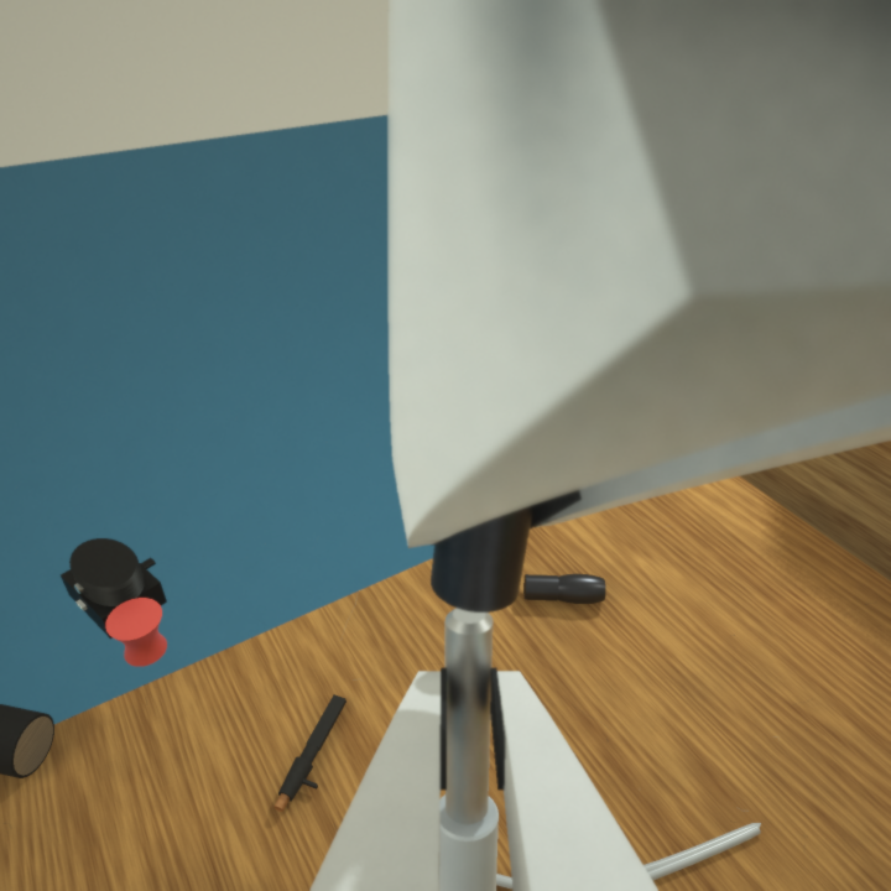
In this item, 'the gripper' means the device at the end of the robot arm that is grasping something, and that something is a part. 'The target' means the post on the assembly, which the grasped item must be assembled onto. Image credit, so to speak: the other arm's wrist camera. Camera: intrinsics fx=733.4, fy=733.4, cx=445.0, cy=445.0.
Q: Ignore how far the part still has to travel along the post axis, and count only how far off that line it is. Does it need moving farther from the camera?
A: Yes.

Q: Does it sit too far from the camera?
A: No.

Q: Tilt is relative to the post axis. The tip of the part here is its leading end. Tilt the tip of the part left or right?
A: Right

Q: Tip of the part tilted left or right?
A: Left

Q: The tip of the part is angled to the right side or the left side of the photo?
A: It is angled to the left side.

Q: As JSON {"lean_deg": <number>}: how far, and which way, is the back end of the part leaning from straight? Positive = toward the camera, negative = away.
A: {"lean_deg": 3}

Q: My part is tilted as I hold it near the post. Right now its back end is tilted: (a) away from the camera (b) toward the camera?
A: b

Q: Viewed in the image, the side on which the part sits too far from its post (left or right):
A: Right
